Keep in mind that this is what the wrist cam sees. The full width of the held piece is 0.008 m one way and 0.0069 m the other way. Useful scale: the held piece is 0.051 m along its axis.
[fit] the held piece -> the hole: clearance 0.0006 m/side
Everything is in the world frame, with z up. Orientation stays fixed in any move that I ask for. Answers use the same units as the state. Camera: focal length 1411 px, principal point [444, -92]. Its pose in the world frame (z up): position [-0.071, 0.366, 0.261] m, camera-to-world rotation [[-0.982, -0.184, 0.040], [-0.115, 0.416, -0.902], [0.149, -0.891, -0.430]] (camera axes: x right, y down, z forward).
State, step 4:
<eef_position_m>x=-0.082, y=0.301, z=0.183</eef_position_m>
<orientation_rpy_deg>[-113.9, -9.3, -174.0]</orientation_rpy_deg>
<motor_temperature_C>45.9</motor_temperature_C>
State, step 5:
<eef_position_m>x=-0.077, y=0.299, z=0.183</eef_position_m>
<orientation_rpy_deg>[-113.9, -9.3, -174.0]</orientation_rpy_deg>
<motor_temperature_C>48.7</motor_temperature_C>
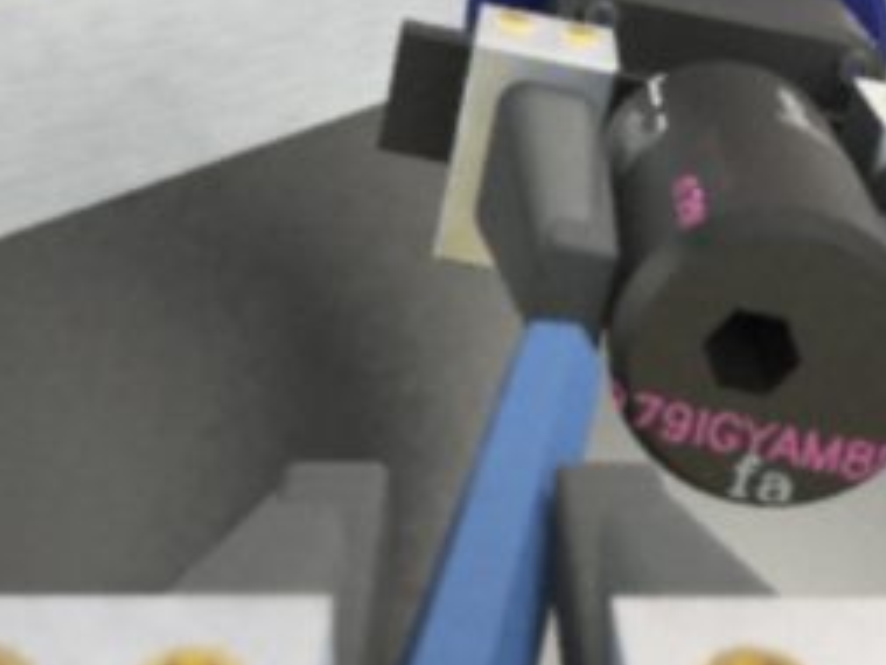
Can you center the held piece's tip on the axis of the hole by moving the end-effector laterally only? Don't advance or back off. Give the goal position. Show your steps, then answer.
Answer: Now at x=-0.077, y=0.299, z=0.183
Move by x=-0.019, y=0.000, z=-0.002
x: -0.077 - 0.019 = -0.096
y: 0.299 + 0.000 = 0.299
z: 0.183 - 0.002 = 0.181
Answer: x=-0.096, y=0.299, z=0.181
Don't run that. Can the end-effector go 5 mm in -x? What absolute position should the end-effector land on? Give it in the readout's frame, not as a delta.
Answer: x=-0.082, y=0.299, z=0.183
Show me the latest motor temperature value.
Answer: 48.7 C
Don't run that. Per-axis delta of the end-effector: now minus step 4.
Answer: x=0.005, y=-0.002, z=0.000
